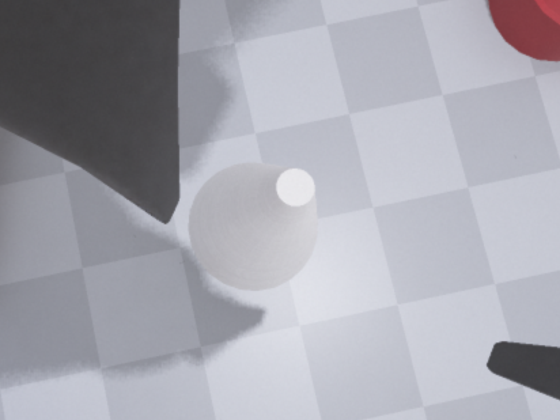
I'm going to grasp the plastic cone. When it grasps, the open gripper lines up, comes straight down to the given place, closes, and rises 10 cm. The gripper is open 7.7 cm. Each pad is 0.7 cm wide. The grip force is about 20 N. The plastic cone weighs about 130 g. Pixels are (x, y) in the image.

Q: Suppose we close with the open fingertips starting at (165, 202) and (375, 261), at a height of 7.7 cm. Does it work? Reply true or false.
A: false
